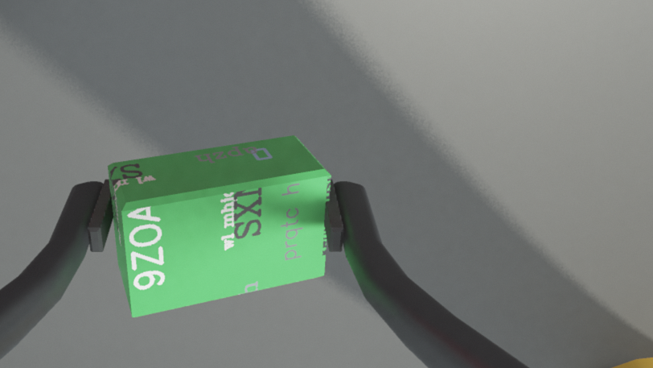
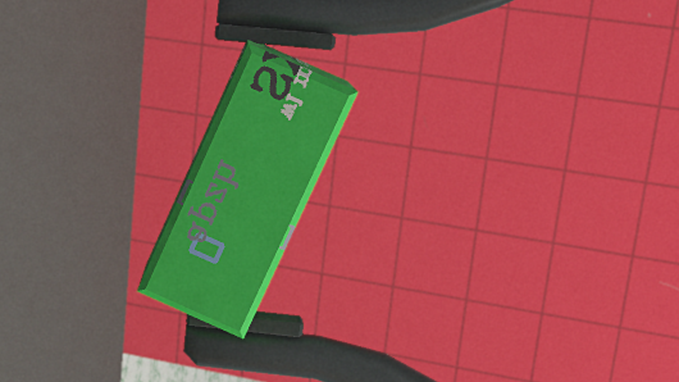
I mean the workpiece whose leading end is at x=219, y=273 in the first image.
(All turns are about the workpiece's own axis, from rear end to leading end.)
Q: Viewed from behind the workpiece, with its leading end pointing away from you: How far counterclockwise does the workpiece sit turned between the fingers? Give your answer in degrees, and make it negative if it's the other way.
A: +18
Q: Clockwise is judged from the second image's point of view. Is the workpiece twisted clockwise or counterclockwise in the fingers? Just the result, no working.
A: Clockwise
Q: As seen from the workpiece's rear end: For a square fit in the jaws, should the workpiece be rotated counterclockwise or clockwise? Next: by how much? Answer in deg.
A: Clockwise, 18°
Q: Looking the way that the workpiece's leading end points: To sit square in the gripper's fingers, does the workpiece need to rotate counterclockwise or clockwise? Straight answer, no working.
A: Clockwise
